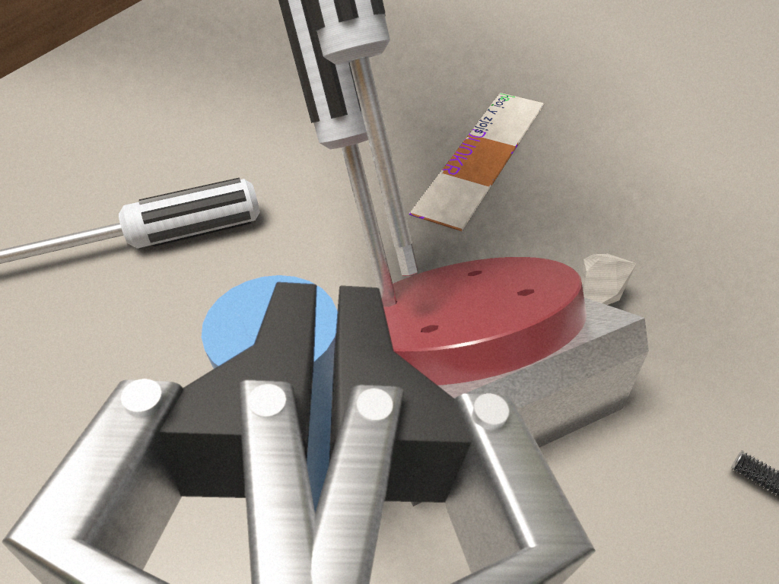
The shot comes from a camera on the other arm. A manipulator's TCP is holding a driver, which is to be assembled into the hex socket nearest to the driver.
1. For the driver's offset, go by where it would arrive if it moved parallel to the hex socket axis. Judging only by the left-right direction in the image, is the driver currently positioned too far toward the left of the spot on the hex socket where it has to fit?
Yes

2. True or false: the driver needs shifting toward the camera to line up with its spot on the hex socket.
True

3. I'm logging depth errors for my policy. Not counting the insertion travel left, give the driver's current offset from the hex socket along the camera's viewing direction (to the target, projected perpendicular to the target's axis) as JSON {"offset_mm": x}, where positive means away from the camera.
{"offset_mm": 6.2}

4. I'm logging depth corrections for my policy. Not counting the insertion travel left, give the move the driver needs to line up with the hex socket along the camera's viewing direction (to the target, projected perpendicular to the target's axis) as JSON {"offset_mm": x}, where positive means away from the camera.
{"offset_mm": -6.2}
